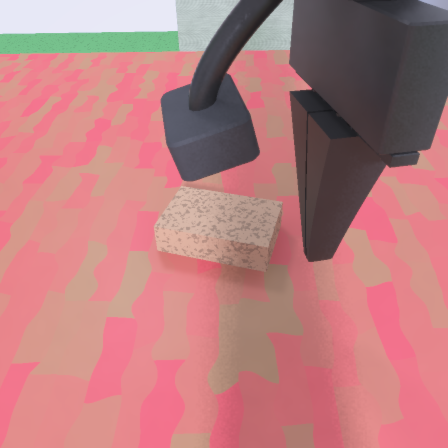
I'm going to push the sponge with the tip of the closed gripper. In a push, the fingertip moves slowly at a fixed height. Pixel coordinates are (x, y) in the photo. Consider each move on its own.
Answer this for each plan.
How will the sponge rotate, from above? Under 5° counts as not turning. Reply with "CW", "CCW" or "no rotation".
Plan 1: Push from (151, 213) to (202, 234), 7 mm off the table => CCW
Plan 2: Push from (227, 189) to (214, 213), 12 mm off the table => CCW
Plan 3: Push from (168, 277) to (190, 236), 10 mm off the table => CW
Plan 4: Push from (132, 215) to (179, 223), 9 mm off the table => no rotation
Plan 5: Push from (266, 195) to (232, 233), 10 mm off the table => CW
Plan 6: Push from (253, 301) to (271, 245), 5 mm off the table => CCW
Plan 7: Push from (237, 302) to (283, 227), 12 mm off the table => CCW
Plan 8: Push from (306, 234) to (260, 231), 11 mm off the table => no rotation
